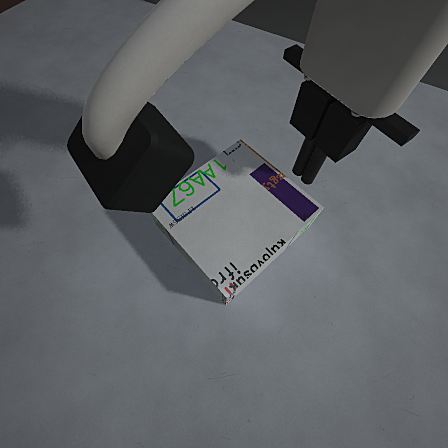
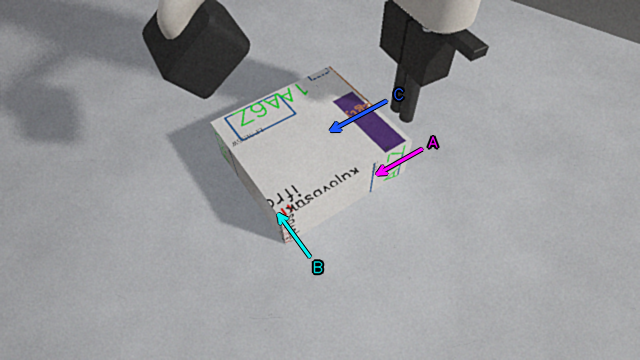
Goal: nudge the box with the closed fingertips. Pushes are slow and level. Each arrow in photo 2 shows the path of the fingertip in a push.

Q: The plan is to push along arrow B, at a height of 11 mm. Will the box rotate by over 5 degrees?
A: Yes.
